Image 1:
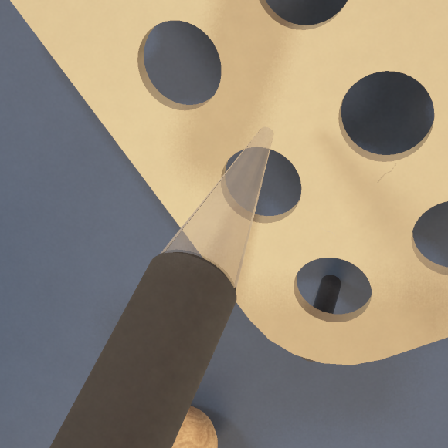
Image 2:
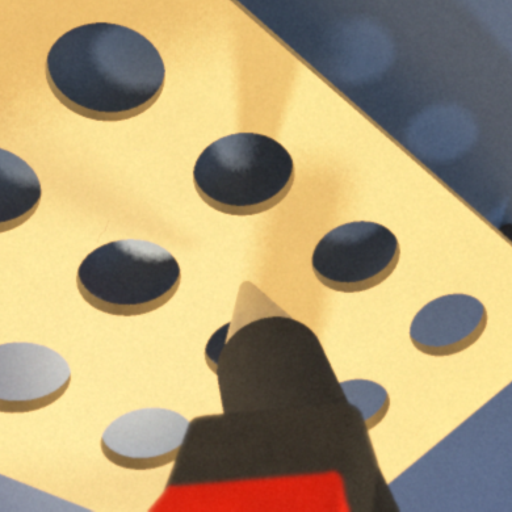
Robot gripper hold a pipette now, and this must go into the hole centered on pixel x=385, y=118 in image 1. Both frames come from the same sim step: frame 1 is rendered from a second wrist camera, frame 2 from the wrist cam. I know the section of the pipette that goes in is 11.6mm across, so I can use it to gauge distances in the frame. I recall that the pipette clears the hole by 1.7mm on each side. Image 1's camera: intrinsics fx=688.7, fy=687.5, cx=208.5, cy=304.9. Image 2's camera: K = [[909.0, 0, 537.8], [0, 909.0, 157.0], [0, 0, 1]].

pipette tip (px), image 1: [266, 132]
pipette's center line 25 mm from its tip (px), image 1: [208, 250]
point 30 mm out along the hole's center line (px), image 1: [361, 202]
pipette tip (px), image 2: [246, 288]
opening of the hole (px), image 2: [129, 278]
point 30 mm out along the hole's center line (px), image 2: [121, 418]
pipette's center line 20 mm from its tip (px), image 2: [261, 334]
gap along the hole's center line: 9.5 mm
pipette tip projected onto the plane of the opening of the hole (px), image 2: [242, 251]
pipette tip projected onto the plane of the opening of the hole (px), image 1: [280, 111]
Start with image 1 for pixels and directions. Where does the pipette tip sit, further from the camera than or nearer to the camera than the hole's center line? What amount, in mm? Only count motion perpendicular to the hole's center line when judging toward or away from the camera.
6.1 mm further
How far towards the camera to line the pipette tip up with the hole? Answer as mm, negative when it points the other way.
6.1
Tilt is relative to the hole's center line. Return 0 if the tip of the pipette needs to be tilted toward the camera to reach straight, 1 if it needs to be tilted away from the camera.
1
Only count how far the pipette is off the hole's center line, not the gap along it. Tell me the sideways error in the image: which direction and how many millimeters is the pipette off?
Left, 16.1 mm
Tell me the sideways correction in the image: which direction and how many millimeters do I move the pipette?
Right, 16.1 mm
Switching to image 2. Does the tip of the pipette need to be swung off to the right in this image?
Yes.
